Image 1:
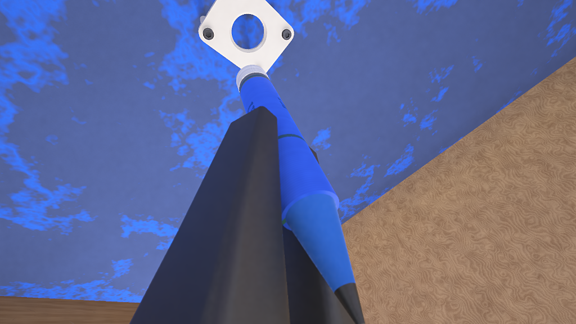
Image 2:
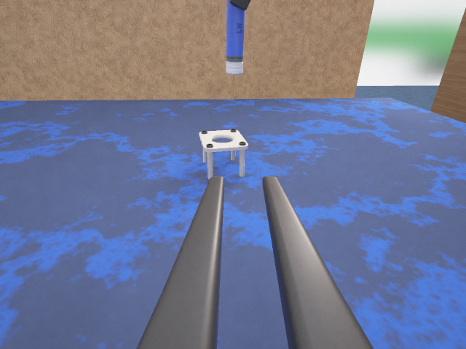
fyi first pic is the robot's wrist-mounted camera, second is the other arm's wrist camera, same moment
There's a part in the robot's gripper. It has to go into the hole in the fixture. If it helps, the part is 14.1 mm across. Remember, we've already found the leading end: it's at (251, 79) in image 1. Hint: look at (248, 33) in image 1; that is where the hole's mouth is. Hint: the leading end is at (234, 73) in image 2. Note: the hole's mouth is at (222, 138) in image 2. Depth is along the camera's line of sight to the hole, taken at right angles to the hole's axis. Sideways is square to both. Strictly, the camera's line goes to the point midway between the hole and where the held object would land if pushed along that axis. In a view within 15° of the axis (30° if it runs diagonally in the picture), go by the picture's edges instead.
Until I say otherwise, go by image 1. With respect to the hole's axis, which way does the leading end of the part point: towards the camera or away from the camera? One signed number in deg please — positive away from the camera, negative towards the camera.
3
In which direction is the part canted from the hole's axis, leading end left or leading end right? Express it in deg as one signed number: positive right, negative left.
1
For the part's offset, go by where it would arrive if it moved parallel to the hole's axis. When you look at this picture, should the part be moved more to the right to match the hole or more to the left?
right
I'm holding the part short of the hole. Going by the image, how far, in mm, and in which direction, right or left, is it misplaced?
11.2 mm, left
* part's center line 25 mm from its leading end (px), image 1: (263, 105)
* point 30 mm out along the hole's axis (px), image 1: (260, 49)
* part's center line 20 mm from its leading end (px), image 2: (234, 47)
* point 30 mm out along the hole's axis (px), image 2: (222, 107)
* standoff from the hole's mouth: 59.8 mm
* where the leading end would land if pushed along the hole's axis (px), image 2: (233, 140)
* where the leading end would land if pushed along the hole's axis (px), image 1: (230, 38)
